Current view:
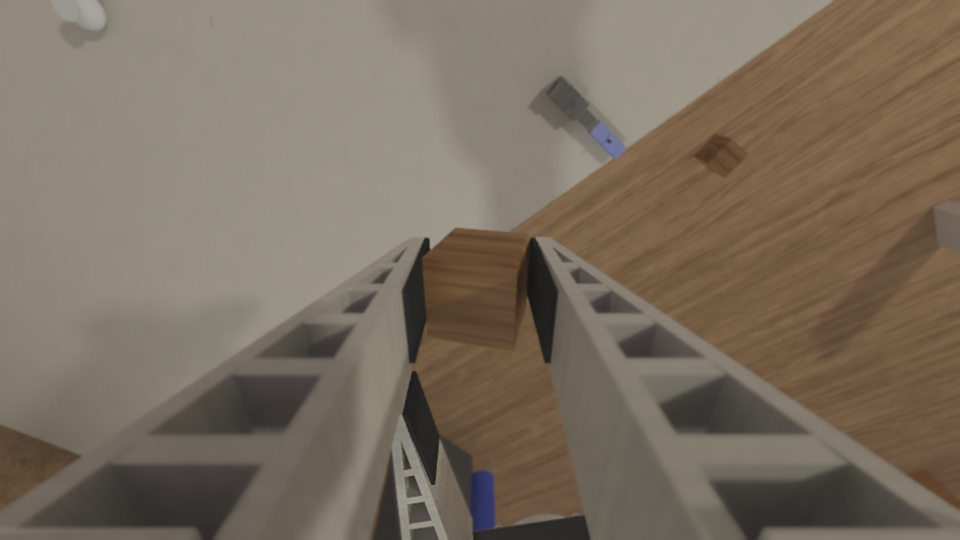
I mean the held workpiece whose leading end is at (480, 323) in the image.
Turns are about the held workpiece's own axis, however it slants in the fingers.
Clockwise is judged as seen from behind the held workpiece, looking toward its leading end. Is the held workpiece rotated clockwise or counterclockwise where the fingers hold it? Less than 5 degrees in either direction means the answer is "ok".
clockwise
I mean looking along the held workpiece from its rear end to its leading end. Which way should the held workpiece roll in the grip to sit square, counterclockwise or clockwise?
counterclockwise
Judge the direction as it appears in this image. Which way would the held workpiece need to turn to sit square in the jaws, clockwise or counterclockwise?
counterclockwise
